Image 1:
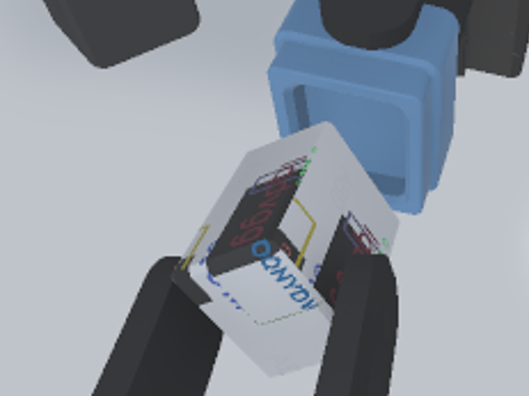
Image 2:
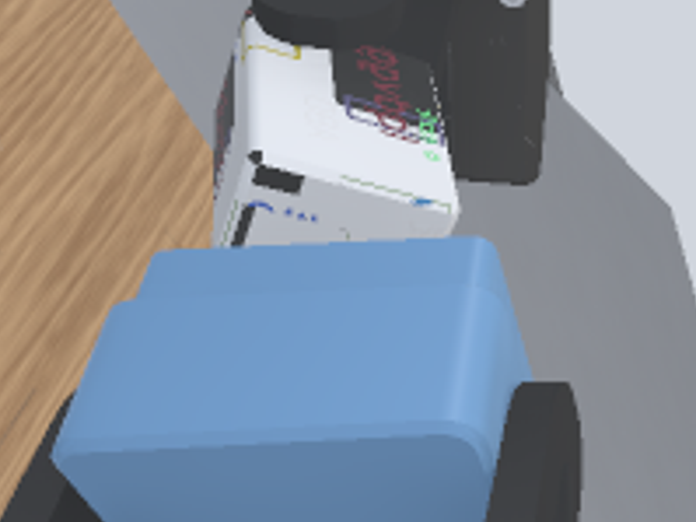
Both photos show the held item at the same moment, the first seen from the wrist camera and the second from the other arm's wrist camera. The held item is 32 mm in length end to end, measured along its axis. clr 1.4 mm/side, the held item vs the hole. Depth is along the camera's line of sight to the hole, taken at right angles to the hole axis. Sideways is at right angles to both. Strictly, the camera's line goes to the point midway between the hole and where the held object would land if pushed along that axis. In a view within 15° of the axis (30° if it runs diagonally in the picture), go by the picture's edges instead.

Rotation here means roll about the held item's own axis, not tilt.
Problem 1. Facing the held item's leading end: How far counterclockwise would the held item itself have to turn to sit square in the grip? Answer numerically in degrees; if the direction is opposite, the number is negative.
+21

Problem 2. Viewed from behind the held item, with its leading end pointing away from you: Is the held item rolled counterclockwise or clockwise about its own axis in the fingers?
Counterclockwise

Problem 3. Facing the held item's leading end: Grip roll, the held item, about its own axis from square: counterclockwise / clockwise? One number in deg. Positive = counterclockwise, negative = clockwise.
-21

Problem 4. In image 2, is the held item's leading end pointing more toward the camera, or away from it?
Toward
